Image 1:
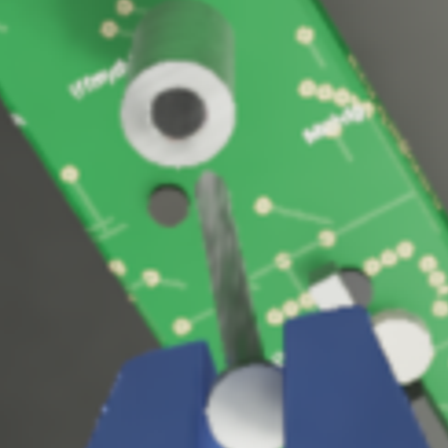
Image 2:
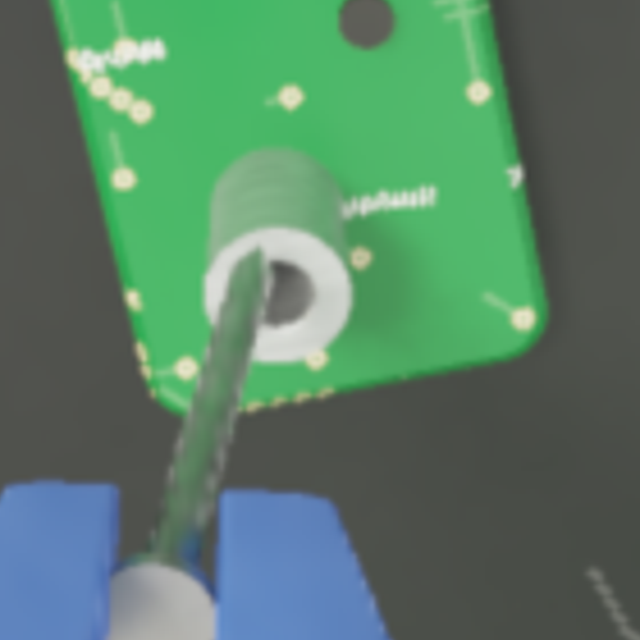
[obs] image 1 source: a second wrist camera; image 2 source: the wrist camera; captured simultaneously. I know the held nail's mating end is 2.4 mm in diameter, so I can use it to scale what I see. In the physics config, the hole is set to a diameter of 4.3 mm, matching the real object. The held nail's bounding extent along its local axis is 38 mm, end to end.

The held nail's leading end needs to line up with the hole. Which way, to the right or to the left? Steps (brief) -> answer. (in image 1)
Tip at (207, 172), hole at (177, 114)
Gap along the axis ≈ 2.5 mm
Pushed straight in, it lands at (207, 158)
Its miss has a component of 33.3 px to the right
Scale that way ≈ 13.14 px/mm
Offset = 33.3 / 13.14 = 2.5 mm
So: Left
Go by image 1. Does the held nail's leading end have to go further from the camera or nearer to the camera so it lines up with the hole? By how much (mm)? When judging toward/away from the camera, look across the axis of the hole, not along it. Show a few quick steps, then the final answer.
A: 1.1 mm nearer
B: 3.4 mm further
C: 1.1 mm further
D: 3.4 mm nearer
Image 1: tip at (207, 172), hole at (177, 114)
Image 2: tip at (259, 247), hole at (277, 296)
Let g be the gap along the axis, d the offset away from image 1's camera, and s the offset to the right in image 1
s ≈ 2.5 mm
In image 1 it looks 4.1 mm out along the axis: 0.4 g + 0.92 d - 0.02 s = 4.1
In image 2 it looks -2.8 mm out along the axis: 0.39 g - 0.85 d - 0.35 s = -2.8
Solving: g = 2.5 mm, d = 3.4 mm
So: D
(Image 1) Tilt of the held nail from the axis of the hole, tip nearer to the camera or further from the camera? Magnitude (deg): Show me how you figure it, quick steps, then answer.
Tip at (207, 172)
30 mm back along its center line: (242, 346)
If it were straight, that would be at (196, 384)
The difference has a component of 39.2 px nearer to the camera
At about 14.84 px/mm, that's 39.2 / 14.84 = 2.6 mm
Its tail end leans asin(2.6 / 30) = 5° that way, so its tip points further from the camera
So: Further, 5 degrees
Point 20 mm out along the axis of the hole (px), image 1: (166, 235)
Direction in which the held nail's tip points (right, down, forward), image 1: [-0.09, -0.17, 0.98]
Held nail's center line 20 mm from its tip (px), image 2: (212, 415)
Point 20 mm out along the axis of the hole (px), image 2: (279, 450)
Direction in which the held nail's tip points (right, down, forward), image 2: [0.14, -0.35, 0.93]
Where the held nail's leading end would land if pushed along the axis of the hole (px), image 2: (259, 231)
